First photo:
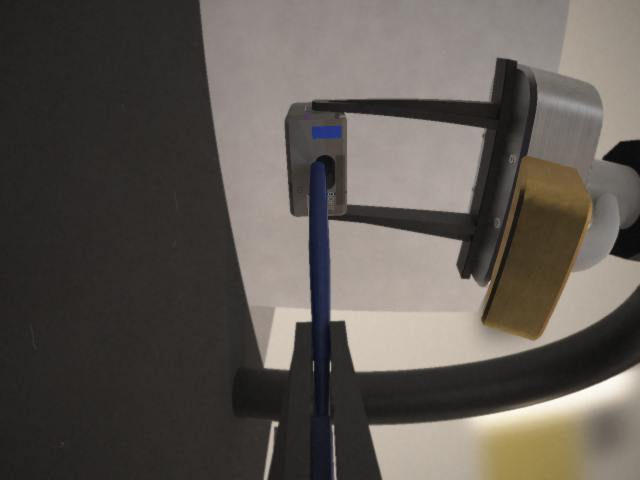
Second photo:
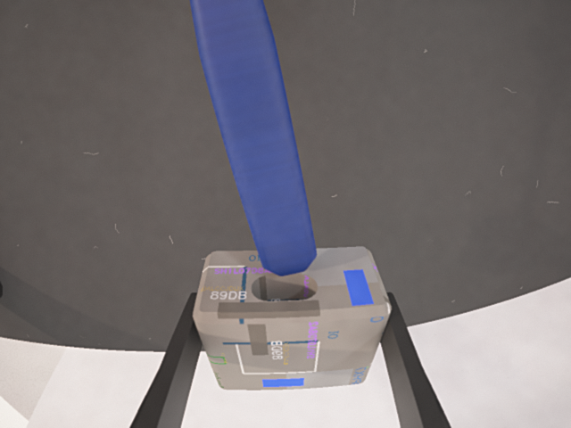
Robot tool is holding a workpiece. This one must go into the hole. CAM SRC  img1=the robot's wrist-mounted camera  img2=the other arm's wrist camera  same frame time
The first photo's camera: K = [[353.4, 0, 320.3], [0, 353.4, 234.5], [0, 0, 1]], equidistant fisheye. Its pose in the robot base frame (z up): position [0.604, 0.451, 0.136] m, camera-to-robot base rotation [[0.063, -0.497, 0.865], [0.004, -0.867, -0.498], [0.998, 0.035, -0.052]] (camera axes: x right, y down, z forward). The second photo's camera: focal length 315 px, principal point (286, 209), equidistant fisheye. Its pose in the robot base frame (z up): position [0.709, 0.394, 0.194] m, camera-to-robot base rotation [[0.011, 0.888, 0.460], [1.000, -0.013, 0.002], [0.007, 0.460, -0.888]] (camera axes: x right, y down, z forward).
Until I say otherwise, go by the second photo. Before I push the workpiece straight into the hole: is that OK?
Not yet. Swing the workpiece's back end 10.6 degrees right, pivoting on its leading end. Turn it 3.7 degrees clockwise, as seen from its back end. Shift the workpiece 2 mm left and 3 mm closer to the camera. Then push it straight in.
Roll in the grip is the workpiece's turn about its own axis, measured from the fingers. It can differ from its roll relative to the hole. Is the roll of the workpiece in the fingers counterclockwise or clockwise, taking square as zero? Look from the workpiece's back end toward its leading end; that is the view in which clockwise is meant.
Counterclockwise
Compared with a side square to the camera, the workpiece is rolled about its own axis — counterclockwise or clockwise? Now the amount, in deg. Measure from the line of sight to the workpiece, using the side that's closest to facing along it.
Clockwise, 3.0 degrees
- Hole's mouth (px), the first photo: (325, 172)
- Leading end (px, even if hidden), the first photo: (318, 171)
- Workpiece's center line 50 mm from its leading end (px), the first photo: (319, 241)
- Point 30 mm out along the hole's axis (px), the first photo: (327, 197)
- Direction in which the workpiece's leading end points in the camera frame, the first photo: [-0.02, -0.65, 0.76]
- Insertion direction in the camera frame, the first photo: [-0.02, -0.50, 0.87]
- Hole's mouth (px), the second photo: (284, 287)
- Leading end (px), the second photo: (291, 269)
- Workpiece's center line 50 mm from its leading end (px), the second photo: (245, 83)
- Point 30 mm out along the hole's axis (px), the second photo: (282, 189)
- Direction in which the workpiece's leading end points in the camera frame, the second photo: [0.19, 0.83, 0.52]
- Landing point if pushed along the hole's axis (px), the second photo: (291, 278)
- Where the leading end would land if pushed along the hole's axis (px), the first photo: (318, 168)
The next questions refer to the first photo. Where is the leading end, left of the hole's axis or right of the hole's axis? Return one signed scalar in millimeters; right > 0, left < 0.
-3
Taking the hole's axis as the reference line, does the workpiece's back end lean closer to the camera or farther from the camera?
Farther
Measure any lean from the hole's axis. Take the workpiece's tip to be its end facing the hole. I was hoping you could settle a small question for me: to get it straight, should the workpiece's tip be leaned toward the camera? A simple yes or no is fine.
No
